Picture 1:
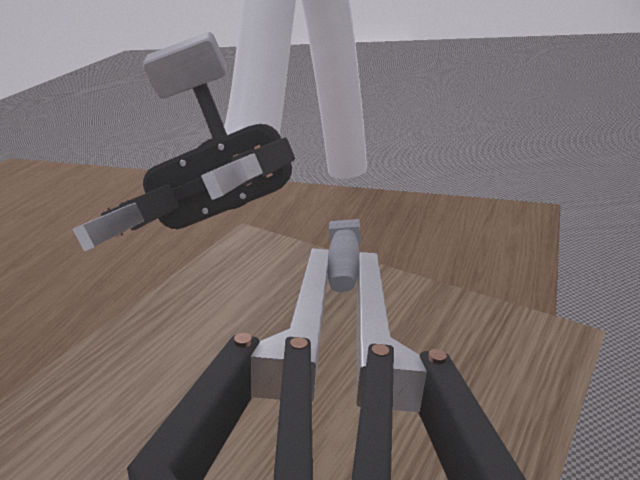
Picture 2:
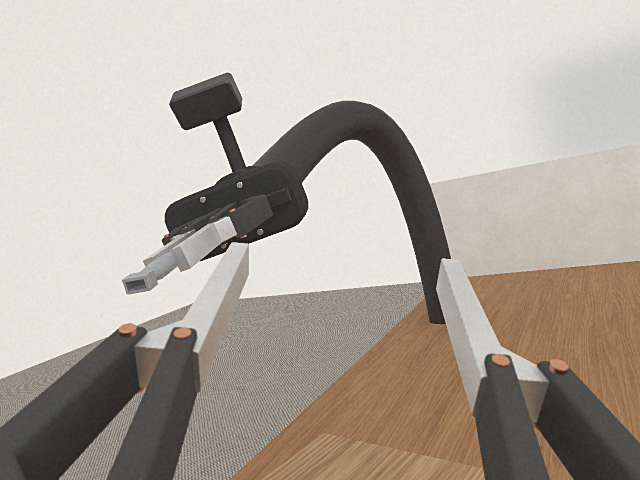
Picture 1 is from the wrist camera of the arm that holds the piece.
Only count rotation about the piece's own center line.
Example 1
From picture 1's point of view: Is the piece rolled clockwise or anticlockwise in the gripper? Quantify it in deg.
9.4 degrees anticlockwise
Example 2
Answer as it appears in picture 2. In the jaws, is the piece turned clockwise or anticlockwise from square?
Clockwise
